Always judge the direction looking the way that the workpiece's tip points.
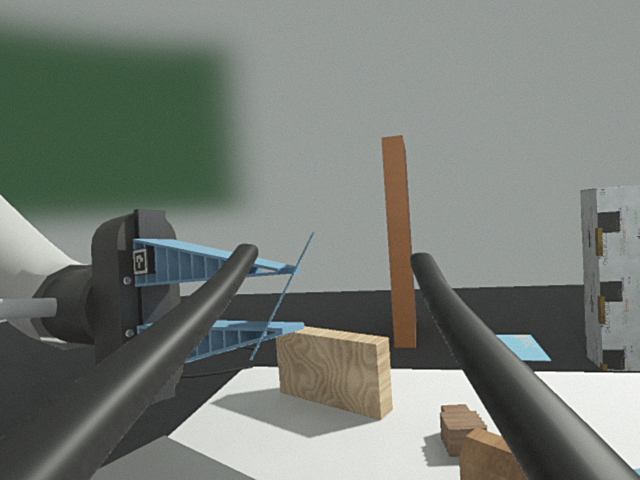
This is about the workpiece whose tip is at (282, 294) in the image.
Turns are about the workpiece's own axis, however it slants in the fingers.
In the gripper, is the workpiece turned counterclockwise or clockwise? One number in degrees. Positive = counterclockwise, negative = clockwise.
+31

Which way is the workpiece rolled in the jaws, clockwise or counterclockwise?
counterclockwise
